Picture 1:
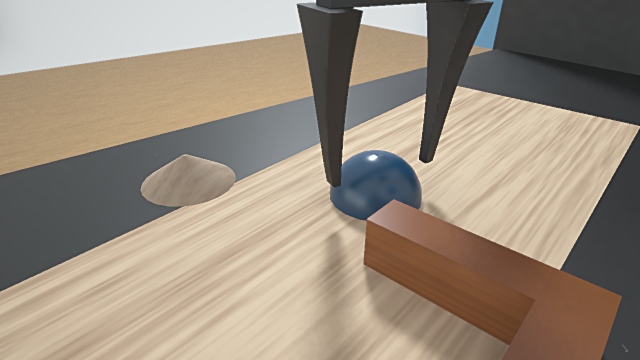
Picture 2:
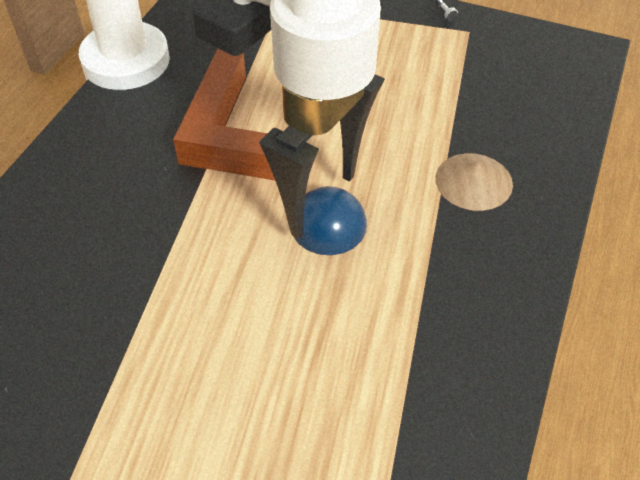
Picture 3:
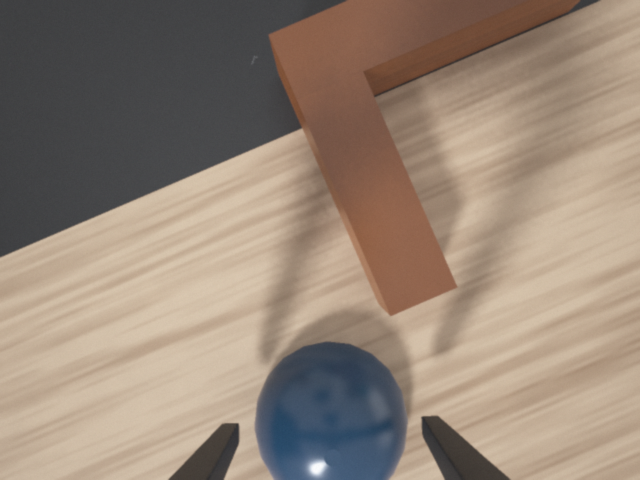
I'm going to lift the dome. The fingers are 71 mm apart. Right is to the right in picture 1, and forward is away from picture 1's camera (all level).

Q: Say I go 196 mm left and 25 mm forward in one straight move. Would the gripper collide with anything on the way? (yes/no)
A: yes
